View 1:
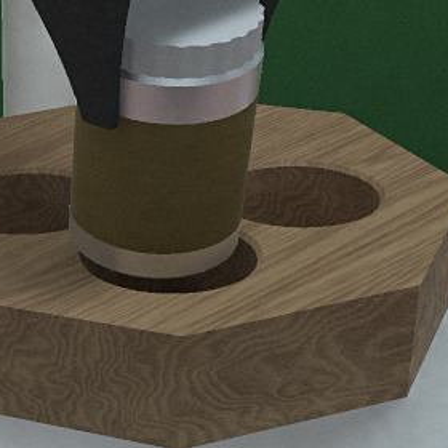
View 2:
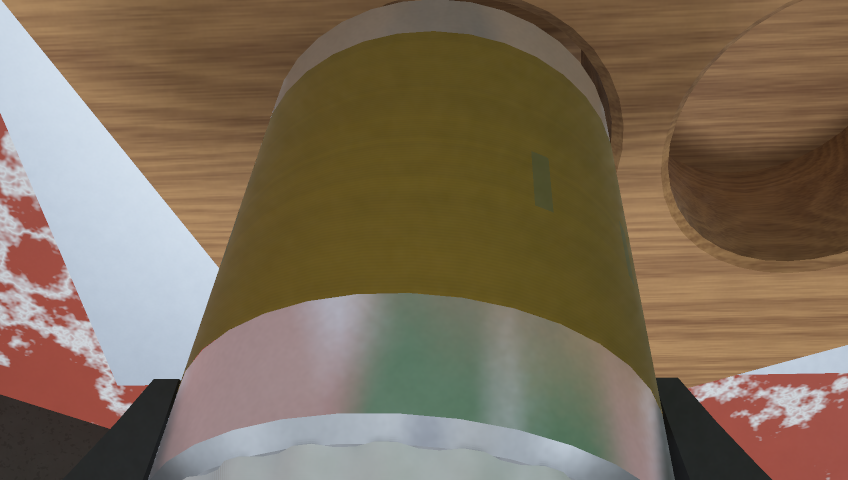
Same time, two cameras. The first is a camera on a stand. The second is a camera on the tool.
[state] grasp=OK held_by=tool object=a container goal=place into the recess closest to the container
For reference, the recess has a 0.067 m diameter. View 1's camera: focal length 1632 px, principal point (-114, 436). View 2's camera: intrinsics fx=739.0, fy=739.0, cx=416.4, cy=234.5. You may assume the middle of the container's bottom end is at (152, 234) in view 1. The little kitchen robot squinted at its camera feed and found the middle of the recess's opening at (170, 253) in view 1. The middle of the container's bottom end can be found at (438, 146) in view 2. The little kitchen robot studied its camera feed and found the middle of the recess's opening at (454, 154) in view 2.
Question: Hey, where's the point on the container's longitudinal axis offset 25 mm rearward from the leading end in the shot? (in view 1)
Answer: (158, 179)

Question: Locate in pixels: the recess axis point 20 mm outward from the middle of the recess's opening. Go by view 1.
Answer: (171, 206)

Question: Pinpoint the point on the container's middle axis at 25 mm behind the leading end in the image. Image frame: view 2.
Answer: (431, 235)

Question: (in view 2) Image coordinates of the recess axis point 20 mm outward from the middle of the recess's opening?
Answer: (457, 209)

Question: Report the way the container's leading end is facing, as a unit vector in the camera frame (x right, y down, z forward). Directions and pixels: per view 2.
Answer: [0.06, -0.71, 0.70]

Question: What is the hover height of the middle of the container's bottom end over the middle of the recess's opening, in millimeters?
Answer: 7

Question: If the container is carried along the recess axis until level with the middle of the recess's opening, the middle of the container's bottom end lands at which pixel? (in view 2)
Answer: (437, 129)

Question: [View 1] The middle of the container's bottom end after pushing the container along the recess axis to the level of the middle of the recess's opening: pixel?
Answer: (152, 251)

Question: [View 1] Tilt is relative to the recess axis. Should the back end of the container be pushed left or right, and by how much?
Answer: Left, 4°

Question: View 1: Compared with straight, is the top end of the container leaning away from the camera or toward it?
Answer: Toward

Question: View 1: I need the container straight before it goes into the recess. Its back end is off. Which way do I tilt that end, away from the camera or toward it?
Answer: Away from the camera.

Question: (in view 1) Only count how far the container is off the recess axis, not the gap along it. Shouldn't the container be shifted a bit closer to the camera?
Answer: Yes

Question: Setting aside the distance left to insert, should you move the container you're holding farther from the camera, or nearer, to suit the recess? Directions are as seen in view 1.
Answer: Nearer
